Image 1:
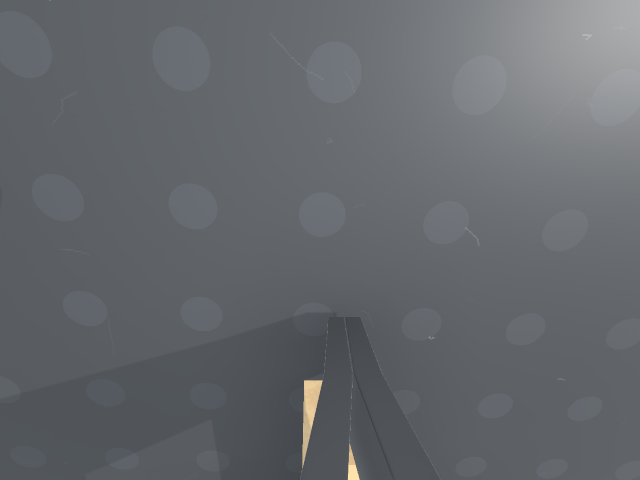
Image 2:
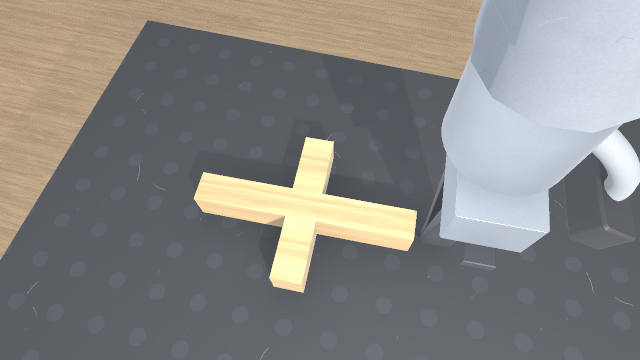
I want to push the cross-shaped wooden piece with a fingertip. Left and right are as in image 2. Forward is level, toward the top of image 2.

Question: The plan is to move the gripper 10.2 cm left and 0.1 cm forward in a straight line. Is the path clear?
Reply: No.
